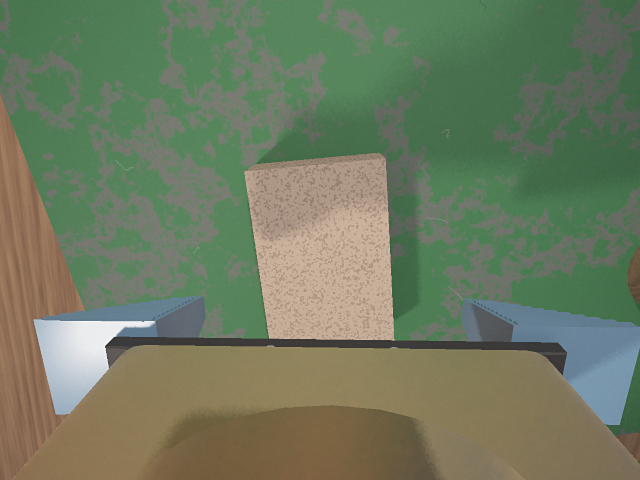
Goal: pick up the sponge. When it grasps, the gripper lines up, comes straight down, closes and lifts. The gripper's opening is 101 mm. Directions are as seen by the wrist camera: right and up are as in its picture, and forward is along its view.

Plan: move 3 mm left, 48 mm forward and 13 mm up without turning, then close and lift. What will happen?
It's held firmly, and lifts cleanly.

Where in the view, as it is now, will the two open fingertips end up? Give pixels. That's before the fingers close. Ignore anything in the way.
(225, 265) and (423, 267)
